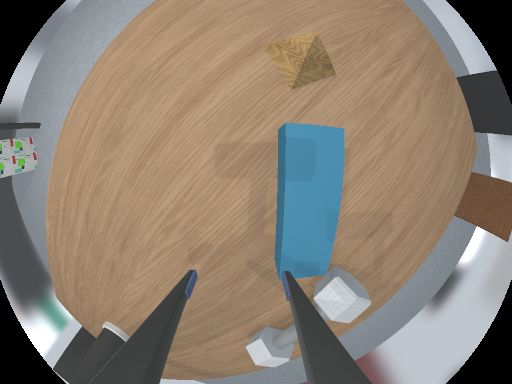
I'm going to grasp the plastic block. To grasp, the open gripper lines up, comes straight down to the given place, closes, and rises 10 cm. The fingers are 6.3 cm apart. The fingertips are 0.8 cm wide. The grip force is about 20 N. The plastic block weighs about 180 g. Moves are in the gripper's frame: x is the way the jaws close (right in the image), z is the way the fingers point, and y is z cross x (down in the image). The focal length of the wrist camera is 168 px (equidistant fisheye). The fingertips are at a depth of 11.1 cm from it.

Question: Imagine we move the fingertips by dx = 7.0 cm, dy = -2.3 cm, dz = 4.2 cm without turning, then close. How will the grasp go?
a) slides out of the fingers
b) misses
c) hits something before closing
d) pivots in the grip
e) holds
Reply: c

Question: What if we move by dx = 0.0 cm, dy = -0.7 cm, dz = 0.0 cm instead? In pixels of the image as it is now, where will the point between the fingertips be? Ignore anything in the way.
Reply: (238, 267)

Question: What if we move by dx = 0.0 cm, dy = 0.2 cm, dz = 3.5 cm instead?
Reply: (241, 252)

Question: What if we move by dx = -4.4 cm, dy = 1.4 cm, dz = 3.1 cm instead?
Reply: (195, 263)

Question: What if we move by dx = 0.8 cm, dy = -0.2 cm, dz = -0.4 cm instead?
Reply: (249, 277)

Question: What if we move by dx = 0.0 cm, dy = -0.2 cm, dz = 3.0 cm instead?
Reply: (240, 251)

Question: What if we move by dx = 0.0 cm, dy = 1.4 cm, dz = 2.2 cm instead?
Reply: (241, 270)

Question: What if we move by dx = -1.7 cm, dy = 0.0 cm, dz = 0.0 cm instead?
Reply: (215, 275)
